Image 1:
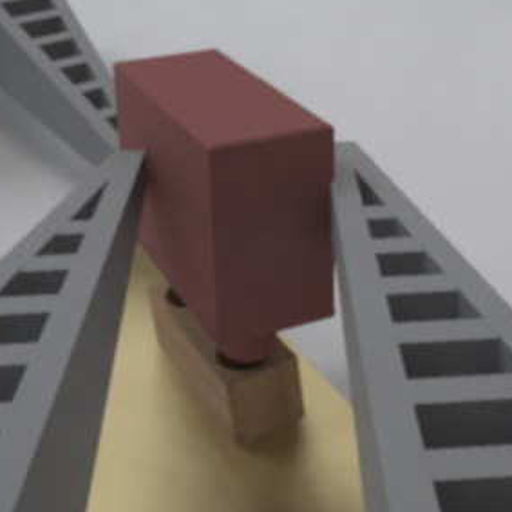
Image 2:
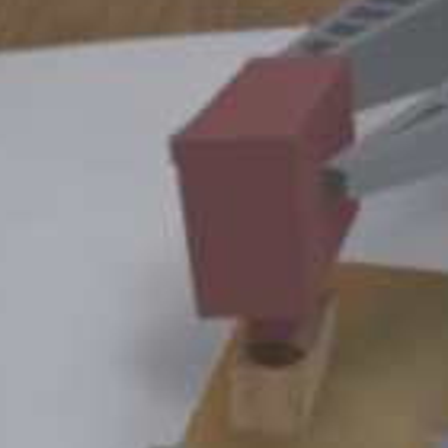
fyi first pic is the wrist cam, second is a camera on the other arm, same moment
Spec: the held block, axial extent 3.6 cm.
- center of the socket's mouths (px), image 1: (217, 320)
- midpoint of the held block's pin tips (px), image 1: (223, 316)
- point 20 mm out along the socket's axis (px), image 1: (198, 206)
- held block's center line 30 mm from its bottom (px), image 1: (215, 129)
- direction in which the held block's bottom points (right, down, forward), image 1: [0.01, 0.94, 0.33]
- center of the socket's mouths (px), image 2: (286, 324)
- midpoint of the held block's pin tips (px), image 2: (290, 303)
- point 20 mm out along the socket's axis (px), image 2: (290, 209)
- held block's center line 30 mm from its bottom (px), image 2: (272, 128)
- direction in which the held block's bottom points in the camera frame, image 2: [0.04, 0.85, 0.53]
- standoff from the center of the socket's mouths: 2.3 mm
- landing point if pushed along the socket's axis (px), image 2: (289, 316)
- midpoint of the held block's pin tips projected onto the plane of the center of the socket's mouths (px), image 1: (225, 329)
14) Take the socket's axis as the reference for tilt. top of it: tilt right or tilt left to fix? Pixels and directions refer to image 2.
right
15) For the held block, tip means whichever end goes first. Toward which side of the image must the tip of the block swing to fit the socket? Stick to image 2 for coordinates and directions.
Left
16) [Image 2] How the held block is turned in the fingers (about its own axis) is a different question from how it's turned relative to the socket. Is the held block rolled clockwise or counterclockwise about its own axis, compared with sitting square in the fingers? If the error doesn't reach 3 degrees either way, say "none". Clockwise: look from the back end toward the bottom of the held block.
counterclockwise
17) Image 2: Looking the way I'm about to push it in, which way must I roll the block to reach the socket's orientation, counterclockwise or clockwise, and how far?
Counterclockwise, 3°.
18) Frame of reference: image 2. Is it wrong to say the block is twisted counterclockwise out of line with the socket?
Yes
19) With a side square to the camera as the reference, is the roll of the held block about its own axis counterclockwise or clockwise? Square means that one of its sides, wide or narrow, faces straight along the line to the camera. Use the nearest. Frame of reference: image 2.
clockwise
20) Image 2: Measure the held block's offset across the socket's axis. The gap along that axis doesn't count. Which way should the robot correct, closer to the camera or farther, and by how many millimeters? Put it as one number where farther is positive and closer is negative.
-2.9 mm
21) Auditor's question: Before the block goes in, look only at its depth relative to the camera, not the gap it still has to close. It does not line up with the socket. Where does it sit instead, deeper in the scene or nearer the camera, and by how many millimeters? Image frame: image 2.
Deeper in the scene, 2.9 mm
